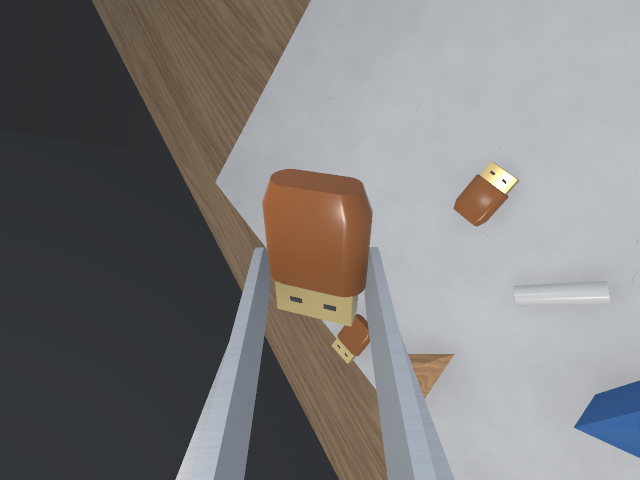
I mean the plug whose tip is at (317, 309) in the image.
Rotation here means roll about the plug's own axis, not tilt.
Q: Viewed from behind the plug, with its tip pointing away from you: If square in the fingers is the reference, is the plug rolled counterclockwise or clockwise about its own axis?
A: Clockwise
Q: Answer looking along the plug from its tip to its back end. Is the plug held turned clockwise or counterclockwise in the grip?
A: Counterclockwise
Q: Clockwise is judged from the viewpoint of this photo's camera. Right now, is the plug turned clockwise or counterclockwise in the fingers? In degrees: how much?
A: 18.3° clockwise
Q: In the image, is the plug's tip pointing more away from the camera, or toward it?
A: Away
